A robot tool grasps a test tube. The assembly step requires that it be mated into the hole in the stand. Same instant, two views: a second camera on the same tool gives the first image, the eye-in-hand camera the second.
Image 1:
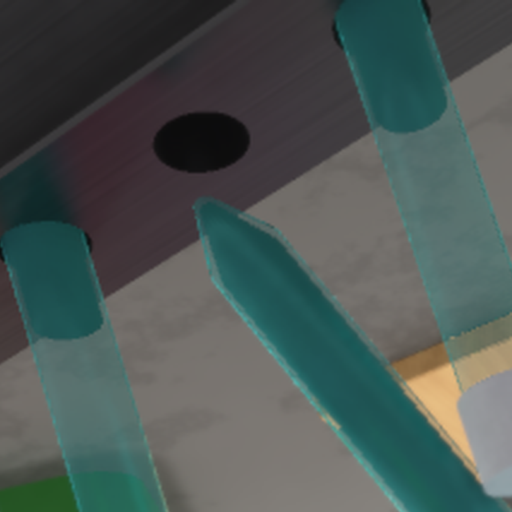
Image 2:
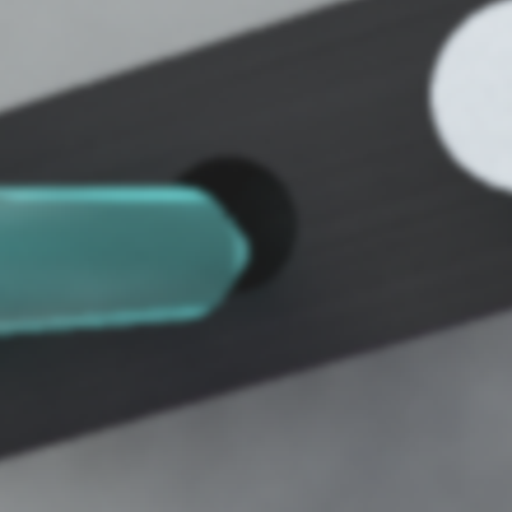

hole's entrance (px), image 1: (202, 143)
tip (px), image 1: (203, 204)
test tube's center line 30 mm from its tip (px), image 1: (377, 416)
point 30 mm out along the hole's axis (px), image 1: (285, 401)
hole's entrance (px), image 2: (228, 225)
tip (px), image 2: (233, 251)
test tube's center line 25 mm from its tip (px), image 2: (43, 259)
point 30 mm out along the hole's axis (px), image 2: (164, 224)
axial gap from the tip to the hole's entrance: 8 mm
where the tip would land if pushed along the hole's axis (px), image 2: (247, 250)
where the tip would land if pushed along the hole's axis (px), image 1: (182, 138)
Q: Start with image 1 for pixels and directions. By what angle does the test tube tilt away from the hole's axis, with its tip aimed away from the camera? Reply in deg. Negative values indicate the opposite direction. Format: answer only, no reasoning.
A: 7
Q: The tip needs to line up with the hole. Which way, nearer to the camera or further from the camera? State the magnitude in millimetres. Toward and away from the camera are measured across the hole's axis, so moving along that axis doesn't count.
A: further, 1 mm
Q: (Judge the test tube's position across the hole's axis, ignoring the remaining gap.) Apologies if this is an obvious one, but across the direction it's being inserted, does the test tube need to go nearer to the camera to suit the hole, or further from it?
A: further
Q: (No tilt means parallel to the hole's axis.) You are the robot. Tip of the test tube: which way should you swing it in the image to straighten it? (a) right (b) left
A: a
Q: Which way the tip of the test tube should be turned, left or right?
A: It should be turned to the right.
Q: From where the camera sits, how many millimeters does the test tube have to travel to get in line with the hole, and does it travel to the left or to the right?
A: 2 mm, to the right
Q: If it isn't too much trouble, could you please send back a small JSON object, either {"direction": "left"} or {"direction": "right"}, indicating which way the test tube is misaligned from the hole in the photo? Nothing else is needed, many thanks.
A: {"direction": "left"}
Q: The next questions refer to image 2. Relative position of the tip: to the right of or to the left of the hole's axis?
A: right
